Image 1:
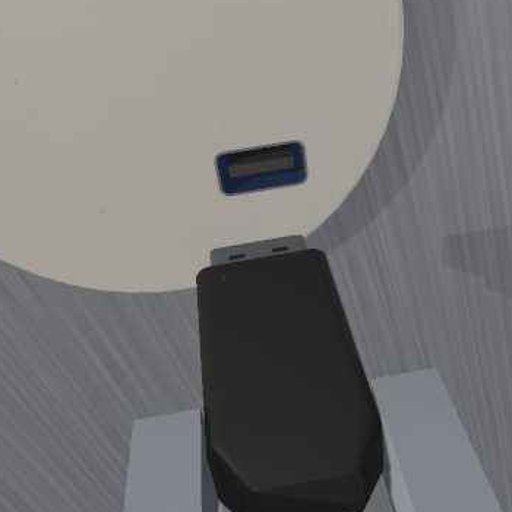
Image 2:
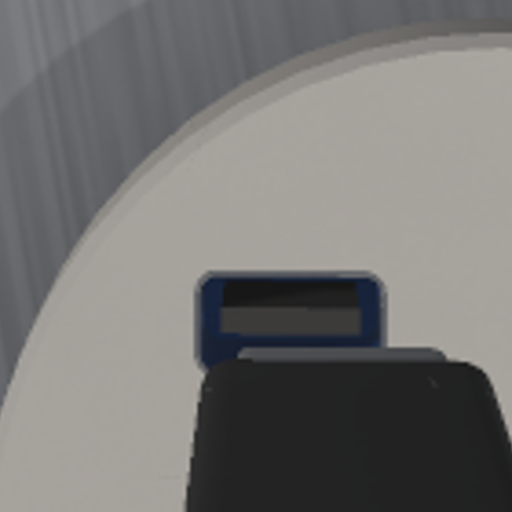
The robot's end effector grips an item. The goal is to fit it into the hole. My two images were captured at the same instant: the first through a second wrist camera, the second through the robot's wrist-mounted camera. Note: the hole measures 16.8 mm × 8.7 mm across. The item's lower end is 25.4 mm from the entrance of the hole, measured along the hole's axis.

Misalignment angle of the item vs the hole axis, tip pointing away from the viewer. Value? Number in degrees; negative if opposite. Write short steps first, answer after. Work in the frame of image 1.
If it were straight, the item would be seen about 34° from end-on
It's seen about 34° from end-on
Its tail end leans 34 - 34 = 0°
=> 0
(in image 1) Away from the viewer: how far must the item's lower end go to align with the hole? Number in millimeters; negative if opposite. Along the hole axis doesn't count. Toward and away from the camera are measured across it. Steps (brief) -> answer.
Image 1: tip at [259, 260], hole at [261, 168]
Image 2: tip at [342, 399], hole at [290, 324]
Let g be the gap along the axis, d the offset away from image 1's camera, and s the offset to the right in image 1
s ≈ -4.0 mm
In image 1 it looks 14.7 mm out along the axis: 0.45 g + 0.89 d + 0.03 s = 14.7
In image 2 it looks 5.2 mm out along the axis: 0.35 g - 0.94 d + 0.03 s = 5.2
Solving: g = 25.4 mm, d = 3.8 mm
=> -3.8
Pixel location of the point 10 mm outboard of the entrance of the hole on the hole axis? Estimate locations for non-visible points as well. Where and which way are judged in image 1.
[267, 193]
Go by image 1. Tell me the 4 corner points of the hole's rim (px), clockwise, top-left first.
[215, 155], [301, 141], [306, 181], [223, 195]
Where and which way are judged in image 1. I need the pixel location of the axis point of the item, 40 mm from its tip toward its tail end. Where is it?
[294, 439]
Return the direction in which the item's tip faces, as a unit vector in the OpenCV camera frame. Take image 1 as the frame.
[-0.16, -0.60, 0.78]
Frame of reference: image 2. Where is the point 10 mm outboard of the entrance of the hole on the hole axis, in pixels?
[291, 368]
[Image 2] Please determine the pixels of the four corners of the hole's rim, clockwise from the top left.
[200, 275], [381, 277], [381, 373], [199, 371]
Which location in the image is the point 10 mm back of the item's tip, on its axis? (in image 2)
[347, 462]
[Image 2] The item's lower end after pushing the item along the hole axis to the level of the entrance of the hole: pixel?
[331, 281]
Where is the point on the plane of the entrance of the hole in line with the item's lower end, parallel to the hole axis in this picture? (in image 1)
[245, 189]
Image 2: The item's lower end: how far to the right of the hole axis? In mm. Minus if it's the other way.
4.0
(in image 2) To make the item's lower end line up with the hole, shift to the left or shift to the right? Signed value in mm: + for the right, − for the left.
-4.0
